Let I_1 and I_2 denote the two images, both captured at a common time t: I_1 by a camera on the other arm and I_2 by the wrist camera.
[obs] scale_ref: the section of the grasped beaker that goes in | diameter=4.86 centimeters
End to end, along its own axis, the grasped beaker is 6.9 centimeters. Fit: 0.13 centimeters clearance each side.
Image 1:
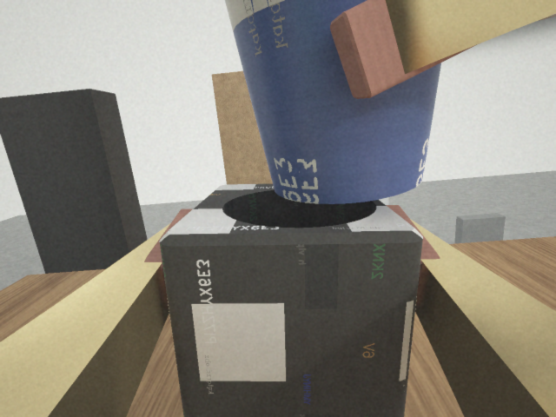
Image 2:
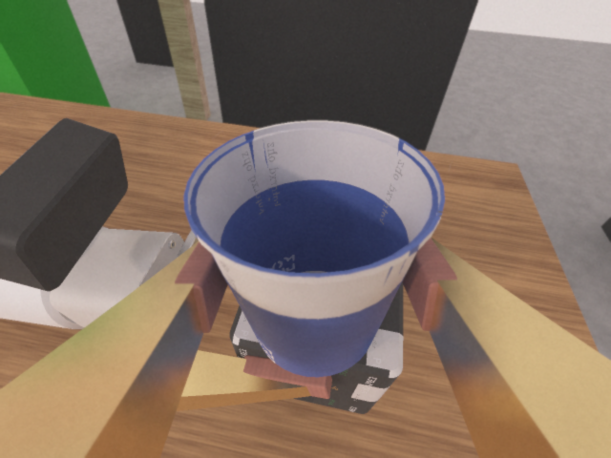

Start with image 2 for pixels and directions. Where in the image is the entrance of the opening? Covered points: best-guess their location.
[313, 290]
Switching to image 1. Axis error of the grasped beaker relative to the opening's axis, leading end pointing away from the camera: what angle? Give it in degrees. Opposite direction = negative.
5
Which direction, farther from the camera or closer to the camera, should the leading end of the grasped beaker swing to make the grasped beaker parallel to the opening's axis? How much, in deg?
Closer, 5°
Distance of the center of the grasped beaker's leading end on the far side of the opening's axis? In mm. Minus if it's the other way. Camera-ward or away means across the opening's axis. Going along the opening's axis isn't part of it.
5
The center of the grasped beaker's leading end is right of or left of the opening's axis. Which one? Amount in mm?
Right, 16 mm
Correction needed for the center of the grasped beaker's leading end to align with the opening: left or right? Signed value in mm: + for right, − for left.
-16
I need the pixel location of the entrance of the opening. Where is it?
[298, 203]
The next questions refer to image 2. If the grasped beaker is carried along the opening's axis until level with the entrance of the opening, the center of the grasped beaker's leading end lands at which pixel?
[314, 324]
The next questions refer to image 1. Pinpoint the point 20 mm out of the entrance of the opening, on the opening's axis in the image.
[297, 143]
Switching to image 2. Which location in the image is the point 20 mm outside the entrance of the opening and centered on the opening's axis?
[316, 266]
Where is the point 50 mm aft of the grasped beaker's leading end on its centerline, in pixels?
[313, 228]
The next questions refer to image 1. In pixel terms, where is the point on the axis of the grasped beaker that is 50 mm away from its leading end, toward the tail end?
[334, 11]
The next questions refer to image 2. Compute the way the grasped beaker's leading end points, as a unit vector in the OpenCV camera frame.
[0.03, 0.72, 0.69]
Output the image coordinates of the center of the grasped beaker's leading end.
[315, 316]
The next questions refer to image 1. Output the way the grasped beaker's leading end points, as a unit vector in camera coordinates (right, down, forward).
[0.13, 0.93, 0.33]
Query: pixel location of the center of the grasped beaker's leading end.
[344, 179]
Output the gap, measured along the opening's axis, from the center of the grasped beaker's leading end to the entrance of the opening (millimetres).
7 mm
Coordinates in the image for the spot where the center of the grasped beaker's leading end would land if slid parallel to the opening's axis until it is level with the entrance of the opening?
[343, 200]
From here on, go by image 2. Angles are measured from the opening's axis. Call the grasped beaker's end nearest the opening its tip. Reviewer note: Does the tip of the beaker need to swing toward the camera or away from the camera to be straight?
The tip needs to swing 6° away from the camera.
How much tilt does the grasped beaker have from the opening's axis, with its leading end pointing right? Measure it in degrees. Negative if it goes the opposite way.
4
